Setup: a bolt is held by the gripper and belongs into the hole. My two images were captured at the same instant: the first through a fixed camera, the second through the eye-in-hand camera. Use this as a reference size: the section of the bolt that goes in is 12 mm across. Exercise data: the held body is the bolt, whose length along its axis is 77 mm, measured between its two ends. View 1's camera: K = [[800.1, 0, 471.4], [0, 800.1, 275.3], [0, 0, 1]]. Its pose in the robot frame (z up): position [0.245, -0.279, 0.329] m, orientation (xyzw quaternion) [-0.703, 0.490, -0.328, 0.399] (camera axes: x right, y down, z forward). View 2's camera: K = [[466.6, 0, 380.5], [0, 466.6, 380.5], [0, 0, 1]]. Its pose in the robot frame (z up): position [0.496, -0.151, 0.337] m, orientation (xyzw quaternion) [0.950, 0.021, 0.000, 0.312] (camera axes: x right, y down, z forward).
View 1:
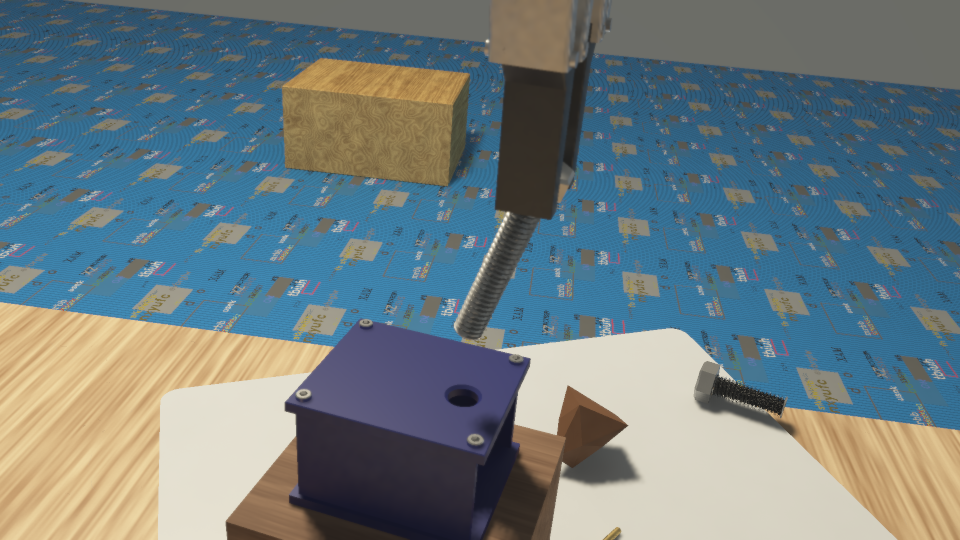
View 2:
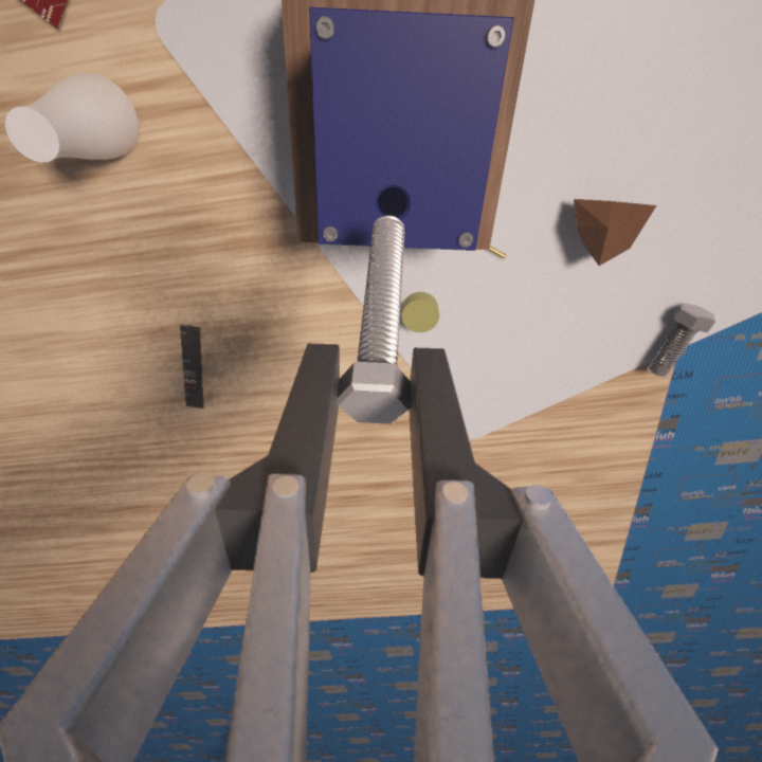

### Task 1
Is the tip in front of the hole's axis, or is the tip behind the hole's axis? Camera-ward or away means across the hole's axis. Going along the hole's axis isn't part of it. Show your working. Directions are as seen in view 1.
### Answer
View 1: tip at (467, 330), hole at (463, 395)
View 2: tip at (388, 228), hole at (392, 203)
Let g be the gap along the axis, d the offset away from view 1's camera, and s the offset to the right in view 1
s ≈ -0.4 mm
In view 1 it looks 24.9 mm out along the axis: 0.81 g + 0.59 d = 24.9
In view 2 it looks -1.6 mm across the axis (right is positive): 0.98 d + 0.19 s = -1.6
Solving: g = 31.9 mm, d = -1.6 mm
Answer: in front

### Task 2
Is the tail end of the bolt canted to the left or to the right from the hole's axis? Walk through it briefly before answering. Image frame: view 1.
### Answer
Tip at (467, 330)
50 mm back along its center line: (517, 229)
If it were straight, that would be at (477, 212)
The difference has a component of 40.9 px to the right
At about 2.81 px/mm, that's 40.9 / 2.81 = 14.6 mm
Its tail end leans asin(14.6 / 50) = 17° that way, so its tip points to the left
Answer: right

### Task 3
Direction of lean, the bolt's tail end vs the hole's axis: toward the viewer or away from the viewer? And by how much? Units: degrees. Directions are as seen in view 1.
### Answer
toward, 7°
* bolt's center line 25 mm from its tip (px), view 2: (384, 275)
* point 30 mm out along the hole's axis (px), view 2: (393, 227)
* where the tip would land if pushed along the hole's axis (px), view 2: (388, 203)
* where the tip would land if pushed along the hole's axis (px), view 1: (462, 397)
